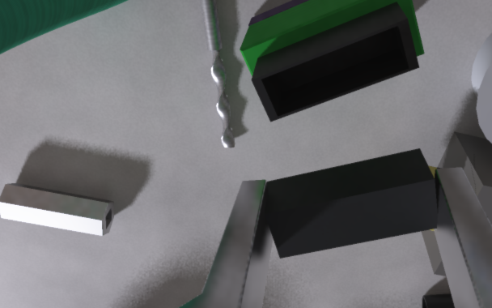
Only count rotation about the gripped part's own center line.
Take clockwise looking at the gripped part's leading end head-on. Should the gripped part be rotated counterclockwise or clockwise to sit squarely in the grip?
Counterclockwise

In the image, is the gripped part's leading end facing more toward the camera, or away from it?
Away

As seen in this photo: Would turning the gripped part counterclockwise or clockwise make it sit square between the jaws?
Clockwise
